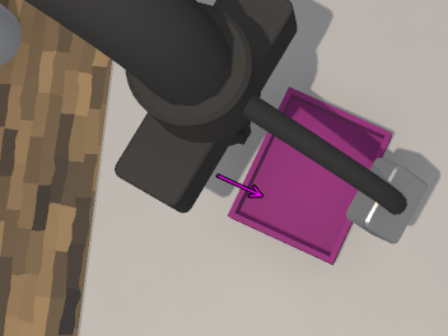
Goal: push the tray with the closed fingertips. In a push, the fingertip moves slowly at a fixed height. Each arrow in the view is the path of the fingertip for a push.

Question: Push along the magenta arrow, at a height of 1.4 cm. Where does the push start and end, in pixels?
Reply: From (218, 175) to (261, 195)

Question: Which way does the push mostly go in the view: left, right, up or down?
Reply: right

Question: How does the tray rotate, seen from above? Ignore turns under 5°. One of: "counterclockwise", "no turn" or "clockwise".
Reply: counterclockwise
